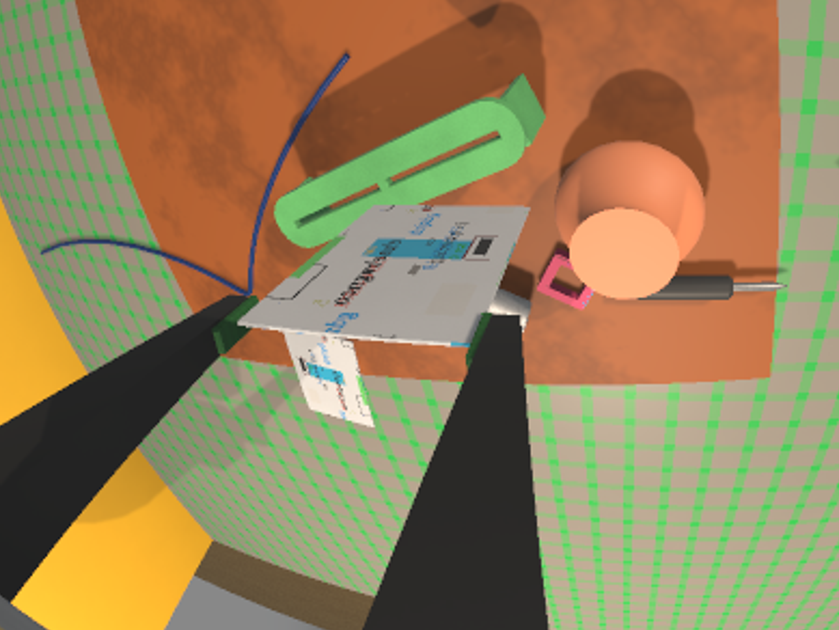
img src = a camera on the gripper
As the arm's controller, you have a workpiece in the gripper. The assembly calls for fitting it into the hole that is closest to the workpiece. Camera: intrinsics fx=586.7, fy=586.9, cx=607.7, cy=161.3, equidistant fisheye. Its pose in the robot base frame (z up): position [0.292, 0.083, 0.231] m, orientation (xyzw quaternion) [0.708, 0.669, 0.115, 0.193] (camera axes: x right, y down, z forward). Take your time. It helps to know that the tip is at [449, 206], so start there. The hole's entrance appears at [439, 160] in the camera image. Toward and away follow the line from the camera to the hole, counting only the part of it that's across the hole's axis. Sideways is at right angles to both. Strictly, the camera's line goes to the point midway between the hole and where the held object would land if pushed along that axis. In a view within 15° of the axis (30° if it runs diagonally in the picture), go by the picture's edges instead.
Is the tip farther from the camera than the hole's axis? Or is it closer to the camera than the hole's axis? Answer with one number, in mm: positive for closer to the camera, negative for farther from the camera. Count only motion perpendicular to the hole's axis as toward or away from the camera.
13

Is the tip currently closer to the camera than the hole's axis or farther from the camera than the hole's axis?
Closer

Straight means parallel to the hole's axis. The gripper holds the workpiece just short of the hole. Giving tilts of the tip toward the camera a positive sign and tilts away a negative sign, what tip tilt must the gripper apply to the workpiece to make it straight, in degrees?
+13°

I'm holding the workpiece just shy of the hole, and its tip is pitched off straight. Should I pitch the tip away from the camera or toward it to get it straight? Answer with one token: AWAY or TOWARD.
TOWARD

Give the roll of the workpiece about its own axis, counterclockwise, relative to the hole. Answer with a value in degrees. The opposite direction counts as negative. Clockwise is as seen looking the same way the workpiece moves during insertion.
-24

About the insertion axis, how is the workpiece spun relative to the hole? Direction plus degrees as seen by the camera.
CW 24°

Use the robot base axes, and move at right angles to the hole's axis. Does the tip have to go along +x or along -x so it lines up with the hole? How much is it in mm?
0 mm

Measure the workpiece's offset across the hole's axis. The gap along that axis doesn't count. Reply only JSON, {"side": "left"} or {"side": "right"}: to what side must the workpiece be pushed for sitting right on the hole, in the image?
{"side": "left"}

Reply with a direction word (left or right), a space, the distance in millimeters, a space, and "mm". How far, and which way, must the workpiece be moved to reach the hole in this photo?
left 13 mm

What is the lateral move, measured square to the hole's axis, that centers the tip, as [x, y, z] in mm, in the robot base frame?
[0.1, -18.1, 0.0]

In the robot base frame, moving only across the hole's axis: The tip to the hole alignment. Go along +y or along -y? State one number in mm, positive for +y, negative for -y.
-18

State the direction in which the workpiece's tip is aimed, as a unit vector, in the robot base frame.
[0.20, -0.11, -0.97]

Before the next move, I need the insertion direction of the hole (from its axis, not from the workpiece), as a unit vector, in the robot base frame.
[0.00, 0.00, -1.00]
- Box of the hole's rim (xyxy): [384, 130, 500, 186]
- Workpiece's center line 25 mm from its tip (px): [428, 232]
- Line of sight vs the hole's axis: 33°
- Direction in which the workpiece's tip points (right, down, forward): [0.00, -0.23, 0.97]
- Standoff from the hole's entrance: 38 mm
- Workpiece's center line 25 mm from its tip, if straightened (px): [423, 248]
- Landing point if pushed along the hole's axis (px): [481, 158]
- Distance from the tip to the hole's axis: 18 mm
